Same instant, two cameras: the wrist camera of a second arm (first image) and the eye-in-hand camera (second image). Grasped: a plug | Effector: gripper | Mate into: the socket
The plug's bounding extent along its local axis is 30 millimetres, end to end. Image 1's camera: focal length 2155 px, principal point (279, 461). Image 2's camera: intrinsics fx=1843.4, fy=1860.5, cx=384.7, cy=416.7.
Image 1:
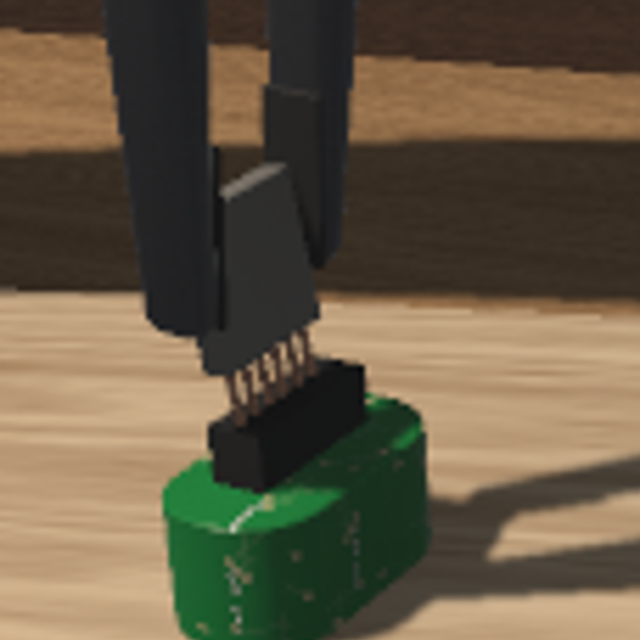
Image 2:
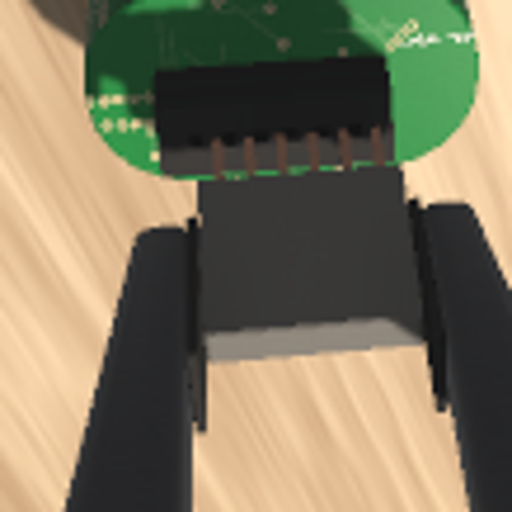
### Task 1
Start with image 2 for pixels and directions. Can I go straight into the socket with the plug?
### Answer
No. Tilt the plug's tail end 9.6° towards the camera, pivoting on its tip. Shift the plug 2.2 mm left. Then guide it straight in.
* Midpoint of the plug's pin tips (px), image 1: (277, 398)
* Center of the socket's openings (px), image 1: (287, 394)
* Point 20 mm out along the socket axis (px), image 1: (275, 260)
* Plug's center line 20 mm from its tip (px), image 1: (244, 262)
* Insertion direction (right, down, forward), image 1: [0.08, 0.89, 0.44]
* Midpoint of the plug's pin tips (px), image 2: (296, 137)
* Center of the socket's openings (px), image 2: (275, 136)
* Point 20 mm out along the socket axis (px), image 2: (283, 242)
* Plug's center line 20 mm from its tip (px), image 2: (308, 268)
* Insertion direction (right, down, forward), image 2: [-0.09, -0.65, 0.75]
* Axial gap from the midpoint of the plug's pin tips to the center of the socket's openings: 0.3 mm
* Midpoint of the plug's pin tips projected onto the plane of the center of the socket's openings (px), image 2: (296, 136)
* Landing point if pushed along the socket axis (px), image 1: (277, 400)
